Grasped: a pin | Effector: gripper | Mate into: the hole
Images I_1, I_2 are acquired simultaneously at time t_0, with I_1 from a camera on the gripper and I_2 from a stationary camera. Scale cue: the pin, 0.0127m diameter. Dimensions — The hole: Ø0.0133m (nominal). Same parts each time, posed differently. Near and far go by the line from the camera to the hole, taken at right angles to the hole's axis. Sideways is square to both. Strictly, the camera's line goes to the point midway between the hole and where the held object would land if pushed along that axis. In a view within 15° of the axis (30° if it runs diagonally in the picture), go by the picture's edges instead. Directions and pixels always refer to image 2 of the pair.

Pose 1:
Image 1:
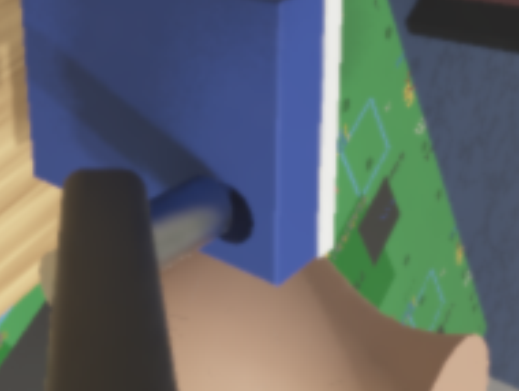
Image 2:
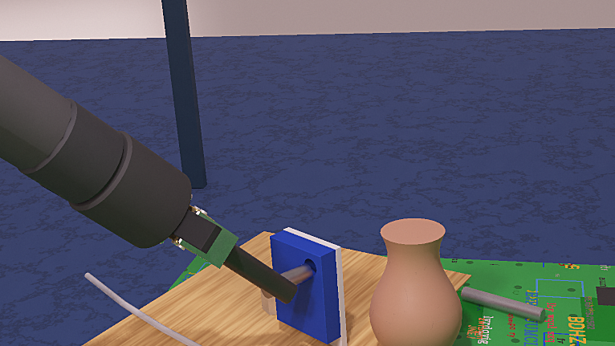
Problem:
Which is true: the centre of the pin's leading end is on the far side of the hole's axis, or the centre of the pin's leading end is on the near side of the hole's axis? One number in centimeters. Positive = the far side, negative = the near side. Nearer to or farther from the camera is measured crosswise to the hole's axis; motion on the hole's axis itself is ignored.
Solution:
0.30

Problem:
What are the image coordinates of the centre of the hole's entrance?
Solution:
(310, 267)

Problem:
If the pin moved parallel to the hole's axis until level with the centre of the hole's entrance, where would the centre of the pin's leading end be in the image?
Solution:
(309, 270)

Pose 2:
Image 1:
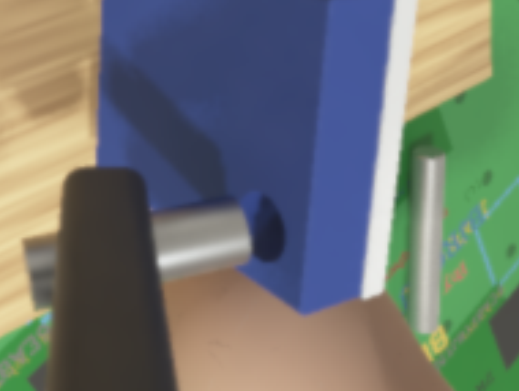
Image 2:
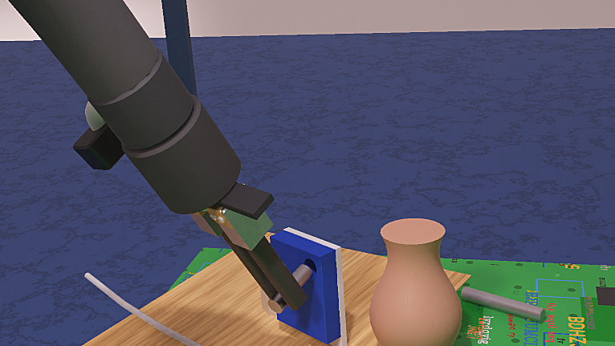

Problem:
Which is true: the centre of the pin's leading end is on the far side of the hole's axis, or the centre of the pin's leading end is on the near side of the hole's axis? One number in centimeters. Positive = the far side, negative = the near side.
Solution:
0.07

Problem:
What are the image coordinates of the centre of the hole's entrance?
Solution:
(310, 267)

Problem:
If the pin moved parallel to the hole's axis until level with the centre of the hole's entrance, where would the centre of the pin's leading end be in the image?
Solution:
(310, 268)

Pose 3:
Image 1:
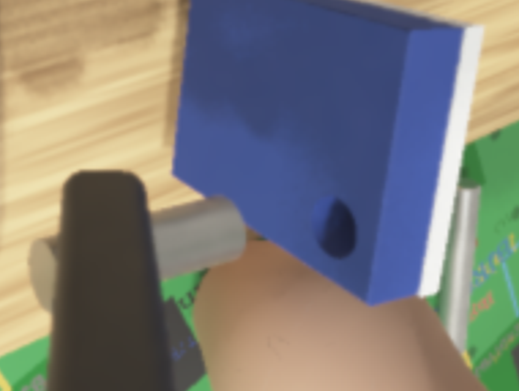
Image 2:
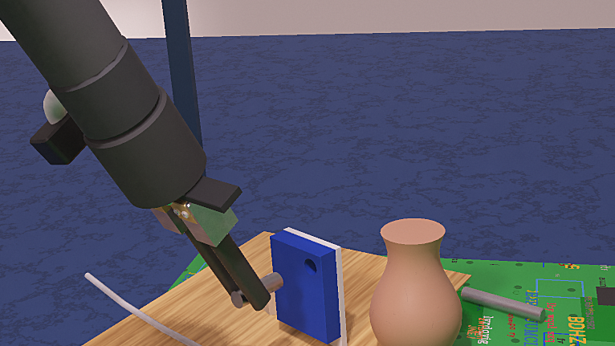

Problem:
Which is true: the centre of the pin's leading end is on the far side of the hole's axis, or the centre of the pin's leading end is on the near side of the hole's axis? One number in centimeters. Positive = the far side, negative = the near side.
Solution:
0.37

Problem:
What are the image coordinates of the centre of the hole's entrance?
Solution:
(310, 267)

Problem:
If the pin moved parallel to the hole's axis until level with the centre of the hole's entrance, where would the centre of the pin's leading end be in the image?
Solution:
(306, 266)

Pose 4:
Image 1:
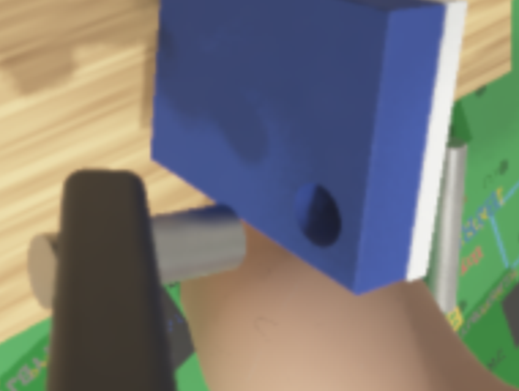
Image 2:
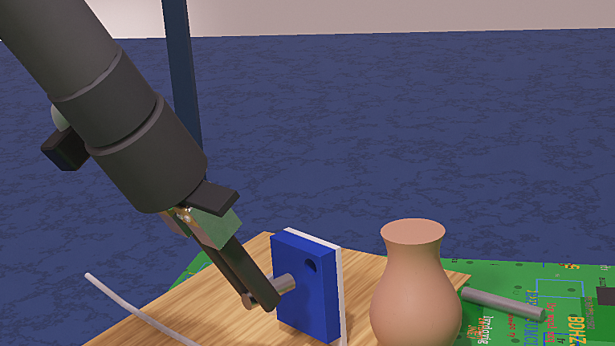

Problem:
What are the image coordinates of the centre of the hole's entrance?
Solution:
(310, 267)

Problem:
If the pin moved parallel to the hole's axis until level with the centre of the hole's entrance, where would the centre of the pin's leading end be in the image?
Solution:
(311, 270)

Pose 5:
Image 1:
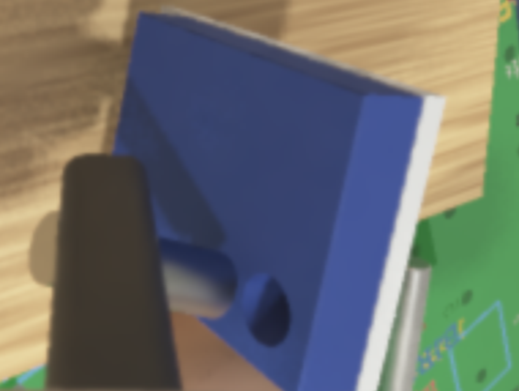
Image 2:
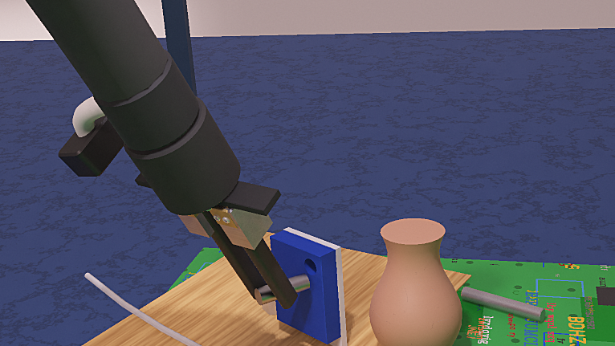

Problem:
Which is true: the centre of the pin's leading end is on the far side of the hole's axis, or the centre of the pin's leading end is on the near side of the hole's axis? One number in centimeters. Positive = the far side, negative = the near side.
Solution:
0.60

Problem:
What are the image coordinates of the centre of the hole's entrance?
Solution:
(310, 267)

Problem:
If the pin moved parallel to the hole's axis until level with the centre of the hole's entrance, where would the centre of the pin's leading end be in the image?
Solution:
(310, 278)

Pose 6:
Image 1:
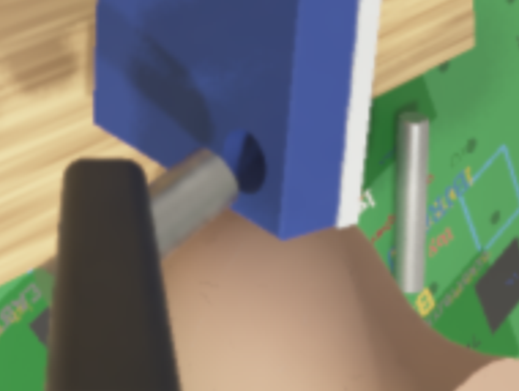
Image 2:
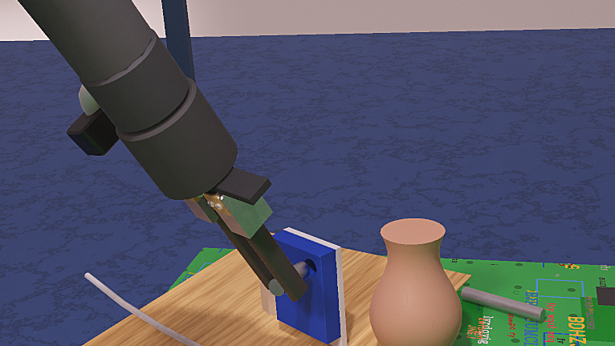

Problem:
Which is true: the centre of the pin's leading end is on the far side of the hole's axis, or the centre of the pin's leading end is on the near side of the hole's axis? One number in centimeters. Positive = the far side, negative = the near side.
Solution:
-0.16

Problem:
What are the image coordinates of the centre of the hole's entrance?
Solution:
(310, 267)

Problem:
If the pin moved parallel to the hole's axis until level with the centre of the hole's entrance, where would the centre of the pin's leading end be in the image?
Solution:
(311, 265)
